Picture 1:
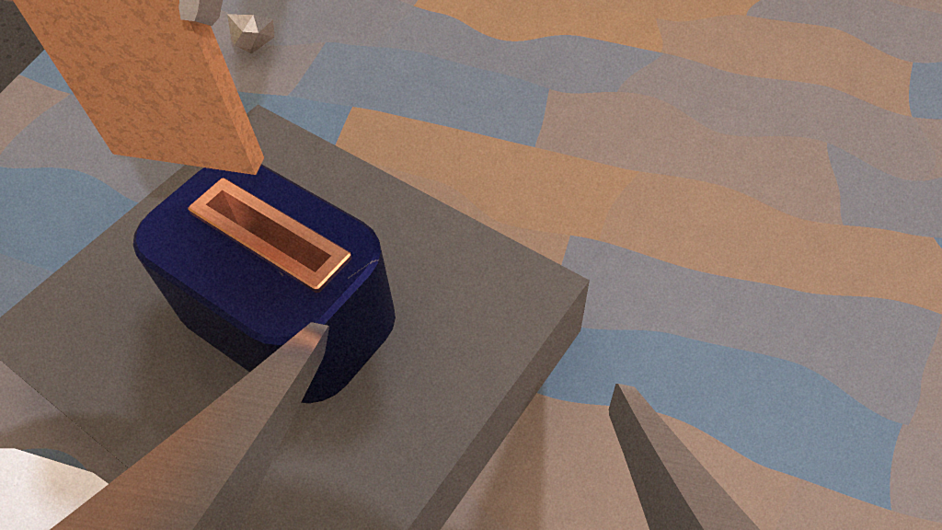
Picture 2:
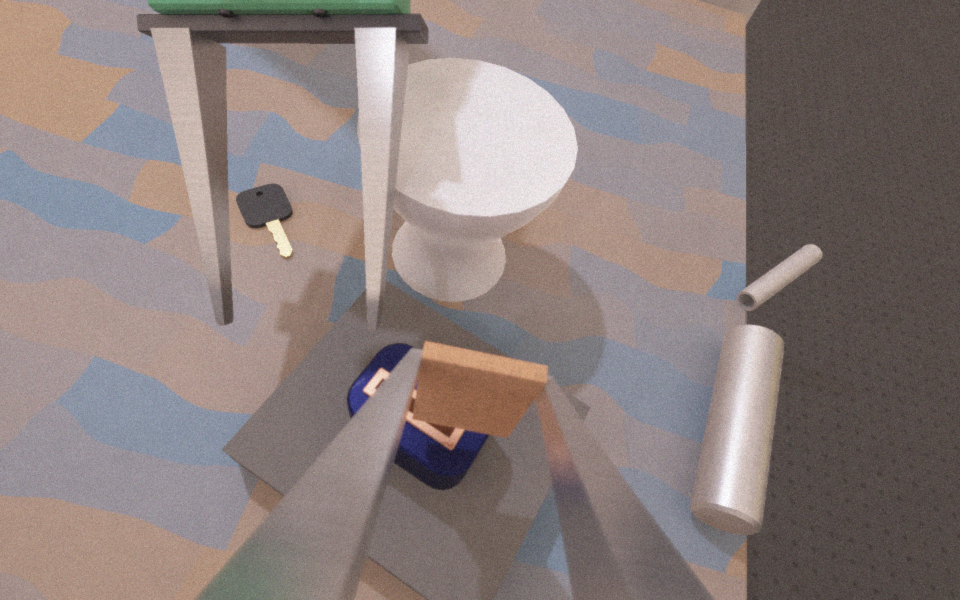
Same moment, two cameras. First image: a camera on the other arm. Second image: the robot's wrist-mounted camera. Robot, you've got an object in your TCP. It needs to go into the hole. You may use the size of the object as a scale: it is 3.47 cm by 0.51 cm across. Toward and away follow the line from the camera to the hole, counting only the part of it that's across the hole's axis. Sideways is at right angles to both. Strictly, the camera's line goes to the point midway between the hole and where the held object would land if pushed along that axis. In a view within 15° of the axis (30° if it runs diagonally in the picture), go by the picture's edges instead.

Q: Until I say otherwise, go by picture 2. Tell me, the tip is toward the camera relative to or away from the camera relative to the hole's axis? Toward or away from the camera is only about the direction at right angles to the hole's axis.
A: toward

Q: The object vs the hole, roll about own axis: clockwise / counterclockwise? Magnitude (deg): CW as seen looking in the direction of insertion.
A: counterclockwise, 22.7°

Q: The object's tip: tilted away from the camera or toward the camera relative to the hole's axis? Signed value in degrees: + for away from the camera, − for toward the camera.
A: -1.2

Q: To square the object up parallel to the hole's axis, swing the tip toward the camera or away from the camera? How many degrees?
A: away, 1.2°
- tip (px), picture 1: [188, 156]
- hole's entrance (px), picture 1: [266, 229]
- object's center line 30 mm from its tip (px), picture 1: [131, 49]
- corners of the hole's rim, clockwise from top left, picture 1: [205, 204], [222, 189], [331, 255], [315, 272]
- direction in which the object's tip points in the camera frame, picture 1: [0.05, 0.56, 0.83]
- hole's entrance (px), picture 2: [415, 407]
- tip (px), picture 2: [461, 422]
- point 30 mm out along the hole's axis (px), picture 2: [418, 379]
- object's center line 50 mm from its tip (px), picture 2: [483, 366]
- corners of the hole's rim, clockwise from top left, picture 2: [382, 377], [457, 426], [449, 438], [374, 388]
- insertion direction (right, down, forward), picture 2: [-0.15, 0.50, 0.86]
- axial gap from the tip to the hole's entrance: 13.8 mm
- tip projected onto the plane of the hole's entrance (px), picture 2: [457, 432]
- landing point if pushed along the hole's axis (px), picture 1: [208, 196]

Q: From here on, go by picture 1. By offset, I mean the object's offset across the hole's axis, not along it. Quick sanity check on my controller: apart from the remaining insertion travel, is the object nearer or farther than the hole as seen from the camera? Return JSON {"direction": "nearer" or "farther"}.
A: {"direction": "farther"}
